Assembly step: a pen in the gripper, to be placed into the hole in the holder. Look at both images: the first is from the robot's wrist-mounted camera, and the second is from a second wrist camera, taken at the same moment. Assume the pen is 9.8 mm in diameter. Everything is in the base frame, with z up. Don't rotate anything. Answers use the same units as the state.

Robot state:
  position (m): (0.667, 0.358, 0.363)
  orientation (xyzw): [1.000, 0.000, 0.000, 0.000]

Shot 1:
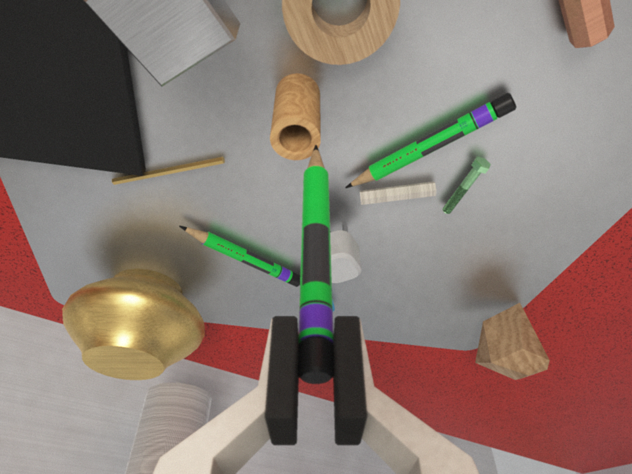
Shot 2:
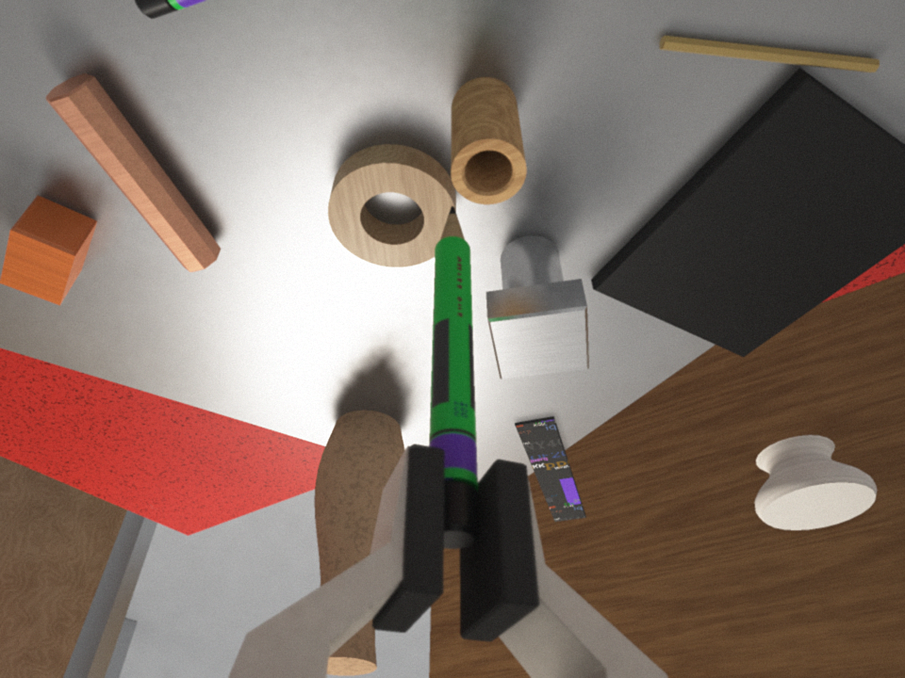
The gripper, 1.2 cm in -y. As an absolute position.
(0.667, 0.346, 0.363)
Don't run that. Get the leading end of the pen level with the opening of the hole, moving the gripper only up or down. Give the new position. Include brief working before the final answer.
Now at (0.667, 0.358, 0.363)
Move by (0.000, 0.000, -0.013)
x: 0.667 + 0.000 = 0.667
y: 0.358 + 0.000 = 0.358
z: 0.363 - 0.013 = 0.350
Final answer: (0.667, 0.358, 0.350)
